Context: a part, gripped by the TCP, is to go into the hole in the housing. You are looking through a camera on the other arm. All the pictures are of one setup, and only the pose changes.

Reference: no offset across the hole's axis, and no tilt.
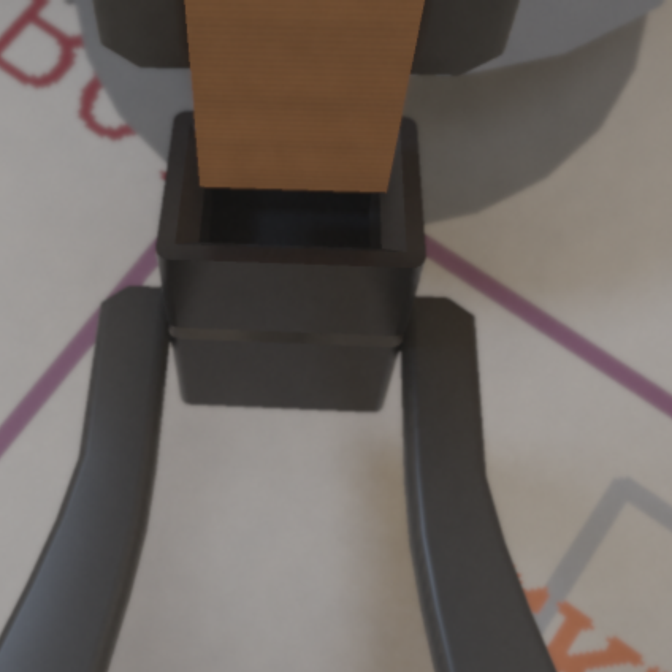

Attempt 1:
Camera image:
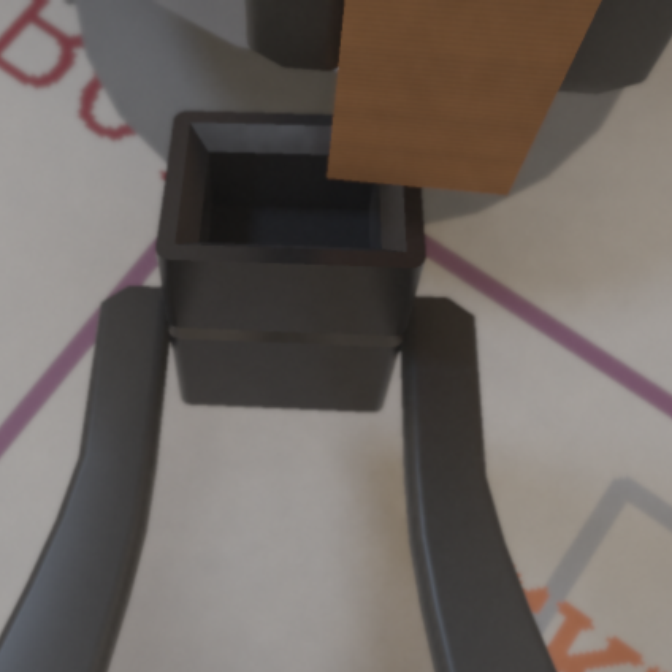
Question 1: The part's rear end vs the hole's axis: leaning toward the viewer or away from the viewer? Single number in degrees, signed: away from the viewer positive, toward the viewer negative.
-10.4

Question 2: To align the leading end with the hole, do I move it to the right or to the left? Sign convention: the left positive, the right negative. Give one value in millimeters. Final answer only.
10

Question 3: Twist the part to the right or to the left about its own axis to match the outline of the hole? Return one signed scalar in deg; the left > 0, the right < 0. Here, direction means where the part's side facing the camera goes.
-5.3
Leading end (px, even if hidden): (419, 139)
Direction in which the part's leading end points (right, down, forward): [0.04, 0.33, 0.94]

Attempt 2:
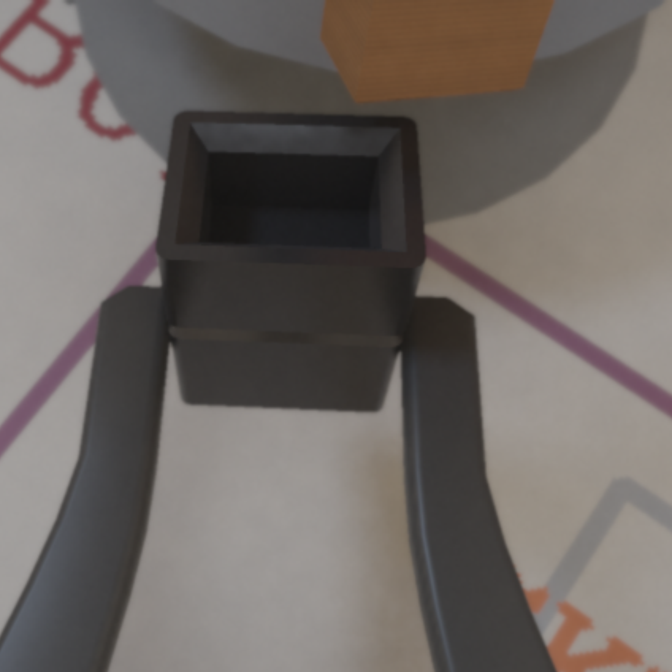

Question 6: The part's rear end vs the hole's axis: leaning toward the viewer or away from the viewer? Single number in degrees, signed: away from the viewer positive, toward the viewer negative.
9.3

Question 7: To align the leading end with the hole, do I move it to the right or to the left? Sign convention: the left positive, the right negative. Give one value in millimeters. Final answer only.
9

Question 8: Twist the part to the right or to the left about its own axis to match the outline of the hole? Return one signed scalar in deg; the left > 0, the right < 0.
16.1
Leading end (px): (417, 68)
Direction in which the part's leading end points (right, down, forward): [-0.05, 0.62, 0.78]

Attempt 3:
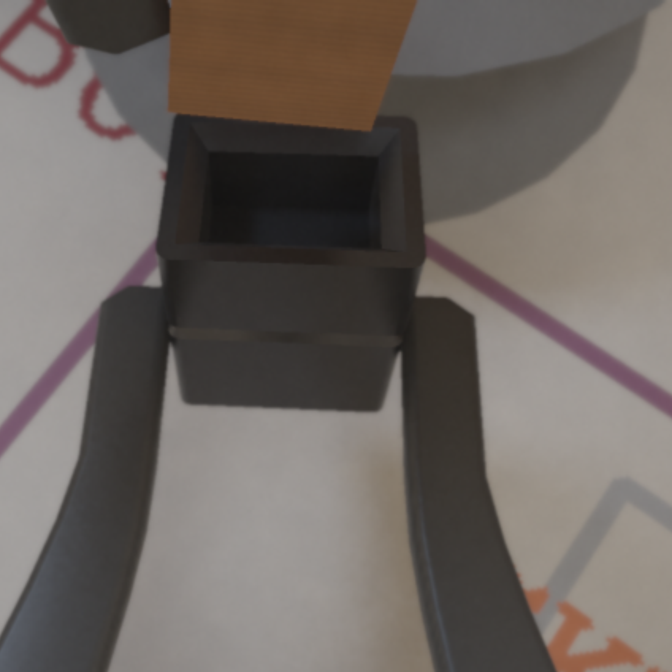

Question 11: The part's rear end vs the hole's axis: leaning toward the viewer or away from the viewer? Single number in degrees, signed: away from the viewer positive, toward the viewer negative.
-5.3

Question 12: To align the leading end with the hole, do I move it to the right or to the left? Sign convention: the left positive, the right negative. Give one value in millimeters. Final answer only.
-2

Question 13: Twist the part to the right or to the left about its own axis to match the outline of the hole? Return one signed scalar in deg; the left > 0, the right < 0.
2.2
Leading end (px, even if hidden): (269, 75)
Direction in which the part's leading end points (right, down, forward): [-0.10, 0.40, 0.91]
